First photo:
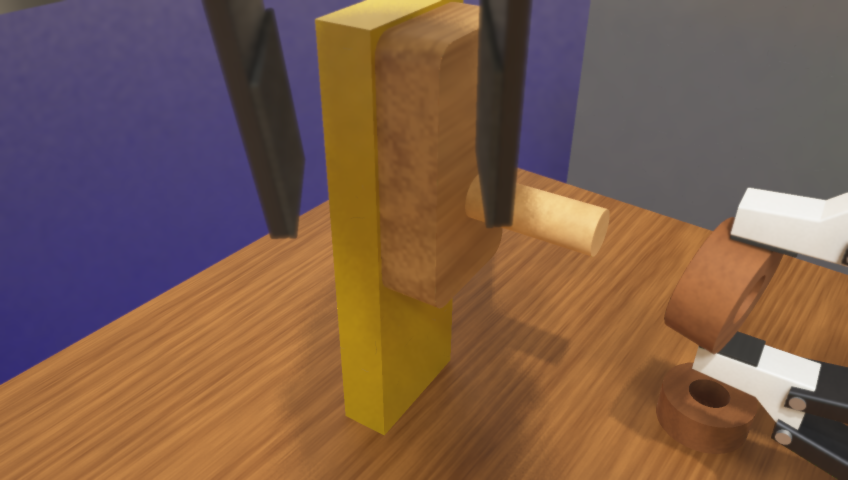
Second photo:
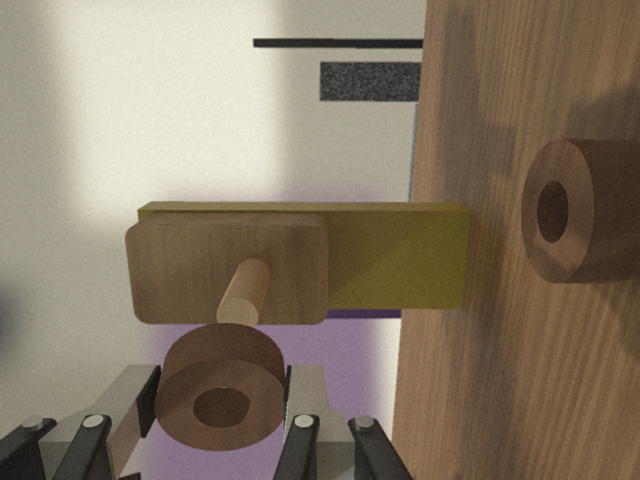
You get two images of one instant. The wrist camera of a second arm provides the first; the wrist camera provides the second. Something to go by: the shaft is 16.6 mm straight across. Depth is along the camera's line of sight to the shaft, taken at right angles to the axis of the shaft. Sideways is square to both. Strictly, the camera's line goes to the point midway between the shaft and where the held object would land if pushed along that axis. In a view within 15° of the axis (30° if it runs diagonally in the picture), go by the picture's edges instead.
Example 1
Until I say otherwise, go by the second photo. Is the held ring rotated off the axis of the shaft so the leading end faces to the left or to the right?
Left

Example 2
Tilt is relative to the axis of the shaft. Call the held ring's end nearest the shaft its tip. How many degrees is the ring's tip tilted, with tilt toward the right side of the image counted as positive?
-11°

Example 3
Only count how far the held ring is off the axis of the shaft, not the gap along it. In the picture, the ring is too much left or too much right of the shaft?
Too much right

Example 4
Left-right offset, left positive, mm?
-2.4 mm

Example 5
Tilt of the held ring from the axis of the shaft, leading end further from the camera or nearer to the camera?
Nearer

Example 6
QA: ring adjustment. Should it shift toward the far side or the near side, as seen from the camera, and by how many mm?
Near side, 1.6 mm

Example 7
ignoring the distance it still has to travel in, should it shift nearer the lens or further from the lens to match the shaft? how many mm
nearer the lens, 1.6 mm

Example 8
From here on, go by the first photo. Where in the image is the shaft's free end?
(600, 233)

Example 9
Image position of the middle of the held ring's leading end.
(699, 272)

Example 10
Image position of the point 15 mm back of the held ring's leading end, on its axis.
(745, 297)

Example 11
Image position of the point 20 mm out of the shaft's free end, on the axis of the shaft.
(660, 251)

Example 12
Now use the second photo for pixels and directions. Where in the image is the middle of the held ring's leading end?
(225, 368)

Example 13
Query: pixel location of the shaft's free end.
(237, 316)

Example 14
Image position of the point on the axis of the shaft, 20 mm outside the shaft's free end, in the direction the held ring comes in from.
(227, 342)

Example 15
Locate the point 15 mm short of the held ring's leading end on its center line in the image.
(222, 404)

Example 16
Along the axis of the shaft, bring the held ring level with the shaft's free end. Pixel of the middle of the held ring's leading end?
(241, 322)

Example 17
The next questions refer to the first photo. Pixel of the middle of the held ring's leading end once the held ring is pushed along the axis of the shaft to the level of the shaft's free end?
(597, 240)

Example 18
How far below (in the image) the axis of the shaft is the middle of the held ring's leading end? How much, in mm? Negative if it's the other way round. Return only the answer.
+2.6

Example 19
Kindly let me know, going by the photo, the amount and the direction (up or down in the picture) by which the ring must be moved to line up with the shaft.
Up, 2.6 mm
